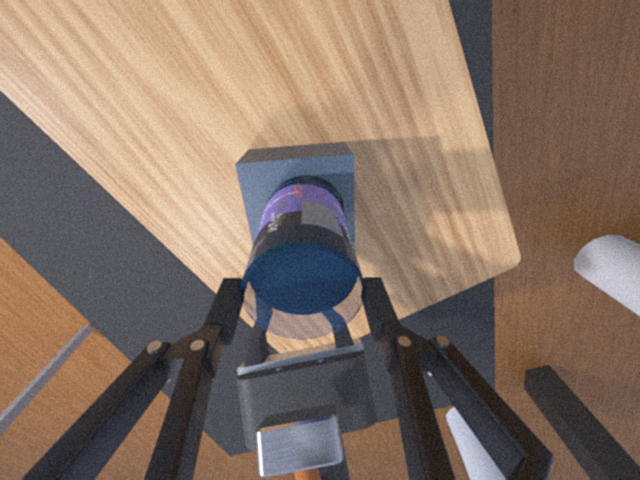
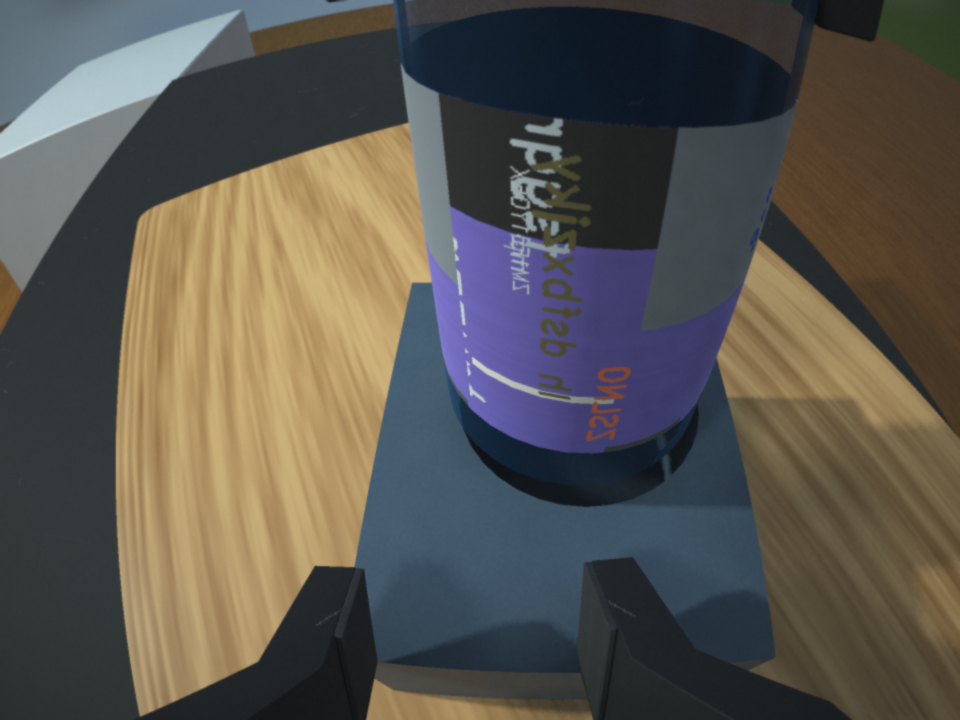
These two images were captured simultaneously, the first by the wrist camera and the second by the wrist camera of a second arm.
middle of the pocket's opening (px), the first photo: (306, 212)
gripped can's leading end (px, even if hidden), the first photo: (303, 215)
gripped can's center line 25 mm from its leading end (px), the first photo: (303, 228)
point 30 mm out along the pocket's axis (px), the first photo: (307, 228)
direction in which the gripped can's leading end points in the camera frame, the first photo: [-0.05, -0.48, 0.87]
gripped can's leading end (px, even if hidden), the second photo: (572, 378)
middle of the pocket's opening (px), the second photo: (580, 396)
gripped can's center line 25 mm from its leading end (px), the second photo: (581, 305)
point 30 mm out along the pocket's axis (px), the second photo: (592, 312)
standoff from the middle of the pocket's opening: 0.0065 m
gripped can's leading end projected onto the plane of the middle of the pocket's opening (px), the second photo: (570, 394)
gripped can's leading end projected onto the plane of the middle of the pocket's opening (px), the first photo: (303, 211)
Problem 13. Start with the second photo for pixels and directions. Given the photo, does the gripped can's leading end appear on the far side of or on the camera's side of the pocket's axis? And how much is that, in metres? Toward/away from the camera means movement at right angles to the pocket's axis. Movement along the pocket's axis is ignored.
0.0001 m to the far side
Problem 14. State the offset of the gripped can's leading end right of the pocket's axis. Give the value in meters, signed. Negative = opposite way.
-0.0026
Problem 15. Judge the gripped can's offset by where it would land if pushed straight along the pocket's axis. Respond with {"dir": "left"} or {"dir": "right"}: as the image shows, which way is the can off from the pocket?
{"dir": "left"}
